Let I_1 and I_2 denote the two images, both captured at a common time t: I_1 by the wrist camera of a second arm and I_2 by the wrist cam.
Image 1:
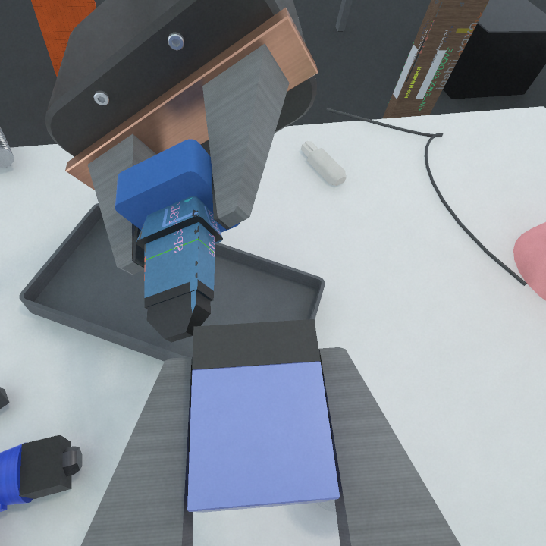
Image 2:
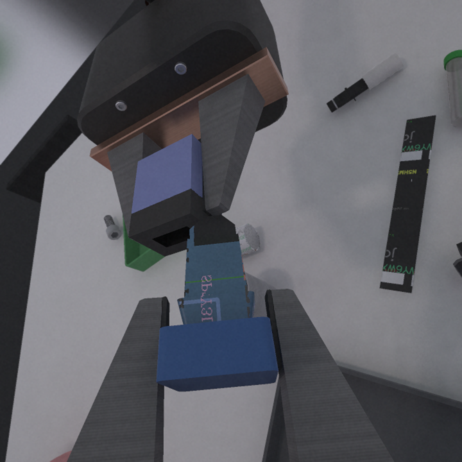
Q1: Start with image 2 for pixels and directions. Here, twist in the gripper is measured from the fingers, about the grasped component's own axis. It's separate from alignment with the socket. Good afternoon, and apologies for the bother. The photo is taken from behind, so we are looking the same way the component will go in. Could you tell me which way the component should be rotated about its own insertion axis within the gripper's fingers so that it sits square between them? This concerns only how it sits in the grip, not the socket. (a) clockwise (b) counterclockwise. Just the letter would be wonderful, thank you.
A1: a

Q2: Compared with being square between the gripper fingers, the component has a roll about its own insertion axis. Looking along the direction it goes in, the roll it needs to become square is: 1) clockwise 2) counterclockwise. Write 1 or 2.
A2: 1

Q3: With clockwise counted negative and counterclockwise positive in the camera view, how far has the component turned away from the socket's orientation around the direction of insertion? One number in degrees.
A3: -26°

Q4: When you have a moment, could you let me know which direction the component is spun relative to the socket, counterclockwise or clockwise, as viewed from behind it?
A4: Clockwise

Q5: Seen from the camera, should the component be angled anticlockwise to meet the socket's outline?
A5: Yes

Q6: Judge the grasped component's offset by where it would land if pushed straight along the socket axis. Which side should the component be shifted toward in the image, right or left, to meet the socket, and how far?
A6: Left, 13.3 mm

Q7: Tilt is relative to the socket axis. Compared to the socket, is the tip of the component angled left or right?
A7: Left.

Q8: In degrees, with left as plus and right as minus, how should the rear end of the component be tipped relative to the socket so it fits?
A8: +2°

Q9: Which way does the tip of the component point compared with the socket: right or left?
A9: Left

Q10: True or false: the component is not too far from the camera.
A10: True
